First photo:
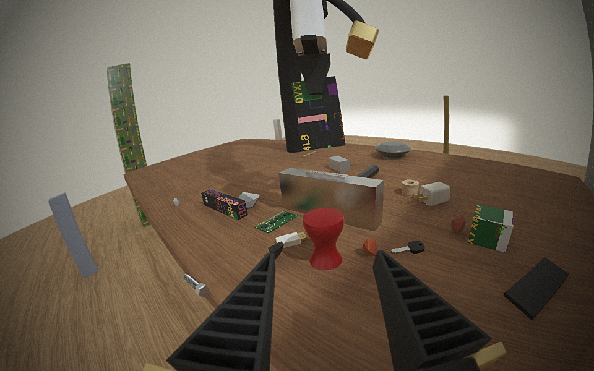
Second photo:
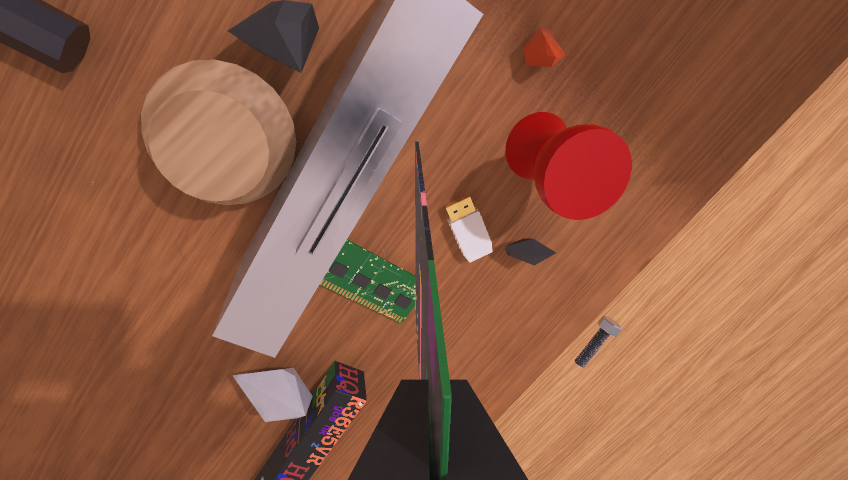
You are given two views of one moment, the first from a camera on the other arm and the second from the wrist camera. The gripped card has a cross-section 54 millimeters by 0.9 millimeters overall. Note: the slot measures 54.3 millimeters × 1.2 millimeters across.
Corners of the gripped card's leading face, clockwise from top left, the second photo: (415, 146), (418, 146), (418, 304), (415, 304)
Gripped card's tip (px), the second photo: (416, 232)
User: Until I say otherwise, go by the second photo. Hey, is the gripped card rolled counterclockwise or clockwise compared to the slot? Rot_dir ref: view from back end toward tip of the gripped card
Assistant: Counterclockwise
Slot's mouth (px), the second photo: (346, 192)
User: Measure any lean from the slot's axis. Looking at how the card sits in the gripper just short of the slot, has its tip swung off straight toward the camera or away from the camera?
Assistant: Its tip has swung 1.7° toward the camera.
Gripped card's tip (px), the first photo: (323, 148)
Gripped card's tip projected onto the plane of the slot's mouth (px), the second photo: (399, 190)
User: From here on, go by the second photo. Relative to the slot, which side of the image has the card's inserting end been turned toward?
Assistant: Right
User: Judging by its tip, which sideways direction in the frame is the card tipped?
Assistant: Right
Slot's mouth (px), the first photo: (326, 173)
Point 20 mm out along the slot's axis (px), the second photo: (348, 213)
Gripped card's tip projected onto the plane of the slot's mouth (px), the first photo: (326, 177)
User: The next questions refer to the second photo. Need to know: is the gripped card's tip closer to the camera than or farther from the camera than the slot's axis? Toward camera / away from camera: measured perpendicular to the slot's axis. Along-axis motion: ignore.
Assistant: Farther
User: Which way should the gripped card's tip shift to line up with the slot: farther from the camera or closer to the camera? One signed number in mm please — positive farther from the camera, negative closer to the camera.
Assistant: -4
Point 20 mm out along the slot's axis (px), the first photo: (325, 158)
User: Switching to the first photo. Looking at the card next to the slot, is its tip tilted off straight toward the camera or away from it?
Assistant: Its tip is tilted off toward the camera.
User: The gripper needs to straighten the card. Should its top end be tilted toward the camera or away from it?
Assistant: toward
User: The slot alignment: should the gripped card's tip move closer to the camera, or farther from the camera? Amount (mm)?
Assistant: Farther, 19 mm
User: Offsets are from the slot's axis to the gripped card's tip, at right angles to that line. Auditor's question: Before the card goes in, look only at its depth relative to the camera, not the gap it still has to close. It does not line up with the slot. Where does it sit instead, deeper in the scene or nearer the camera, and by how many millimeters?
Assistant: Nearer the camera, 19 mm
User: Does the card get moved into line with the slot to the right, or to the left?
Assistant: right
